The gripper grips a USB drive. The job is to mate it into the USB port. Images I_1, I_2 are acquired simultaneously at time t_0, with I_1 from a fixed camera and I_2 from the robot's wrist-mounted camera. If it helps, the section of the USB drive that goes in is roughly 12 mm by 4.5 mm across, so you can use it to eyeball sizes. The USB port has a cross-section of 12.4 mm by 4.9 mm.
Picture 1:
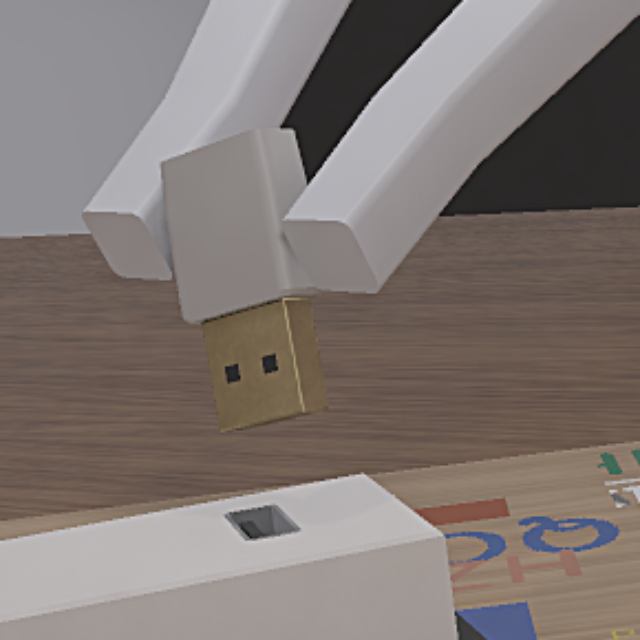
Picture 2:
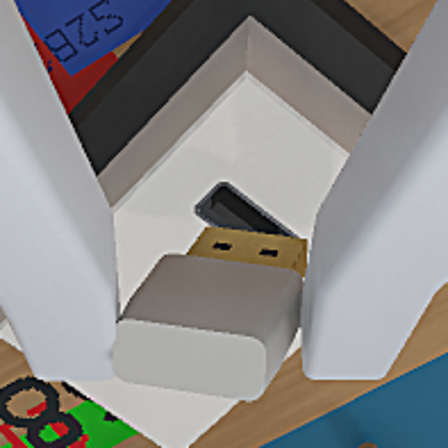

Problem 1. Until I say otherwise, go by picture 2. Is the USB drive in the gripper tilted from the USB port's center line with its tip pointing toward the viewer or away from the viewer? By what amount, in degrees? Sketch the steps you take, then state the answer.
Tip at (255, 250)
20 mm back along its center line: (212, 320)
If it were straight, that would be at (250, 353)
The difference has a component of 27.4 px toward the viewer
At about 7.95 px/mm, that's 27.4 / 7.95 = 3.4 mm
Its back end leans asin(3.4 / 20) = 10° that way, so its tip points away from the viewer
=> 10° away
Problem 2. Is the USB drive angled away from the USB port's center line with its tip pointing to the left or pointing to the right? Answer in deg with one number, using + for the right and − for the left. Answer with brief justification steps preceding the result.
Tip at (255, 250)
20 mm back along its center line: (212, 320)
If it were straight, that would be at (250, 353)
The difference has a component of 39.3 px to the left
At about 9.75 px/mm, that's 39.3 / 9.75 = 4.0 mm
Its back end leans asin(4.0 / 20) = 12° that way, so its tip points to the right
=> 12
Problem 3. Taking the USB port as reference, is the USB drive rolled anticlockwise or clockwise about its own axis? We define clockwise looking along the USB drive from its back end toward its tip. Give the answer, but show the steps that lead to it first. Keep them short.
Across its tip, its midline runs from (204, 243) to (307, 257)
Matched to the USB port, that would run from (217, 213) to (293, 286)
So it's rolled about 39° anticlockwise
=> Anticlockwise
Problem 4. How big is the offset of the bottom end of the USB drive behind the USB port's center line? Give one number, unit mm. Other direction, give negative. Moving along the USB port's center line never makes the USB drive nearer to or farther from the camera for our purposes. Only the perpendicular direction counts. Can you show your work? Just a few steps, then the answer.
Picture 2: tip at (255, 250), USB port at (249, 227)
Picture 1: tip at (274, 421), USB port at (261, 522)
Let g be the gap along the axis, d the offset away from picture 2's camera, and s the offset to the right in picture 2
s ≈ 0.9 mm
In picture 2 it looks 2.6 mm out along the axis: 0.52 g + 0.85 d = 2.6
In picture 1 it looks 10.3 mm out along the axis: 0.97 g - 0.18 d - 0.16 s = 10.3
Solving: g = 10.2 mm, d = -3.2 mm
=> -3.2
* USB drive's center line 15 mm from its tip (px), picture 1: (249, 281)
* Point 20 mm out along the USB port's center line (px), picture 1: (235, 335)
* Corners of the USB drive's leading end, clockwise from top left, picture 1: (218, 432), (303, 412), (331, 409), (246, 429)
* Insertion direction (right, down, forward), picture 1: [0.13, 0.98, 0.12]
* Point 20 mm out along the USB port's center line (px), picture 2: (243, 322)
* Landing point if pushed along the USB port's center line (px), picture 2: (258, 204)
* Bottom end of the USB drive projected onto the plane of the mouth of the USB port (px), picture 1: (287, 514)
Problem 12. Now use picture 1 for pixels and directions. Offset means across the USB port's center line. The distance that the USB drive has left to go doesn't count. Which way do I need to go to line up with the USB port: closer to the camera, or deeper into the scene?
Closer to the camera.
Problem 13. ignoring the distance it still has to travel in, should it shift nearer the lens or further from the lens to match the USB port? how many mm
nearer the lens, 1.8 mm
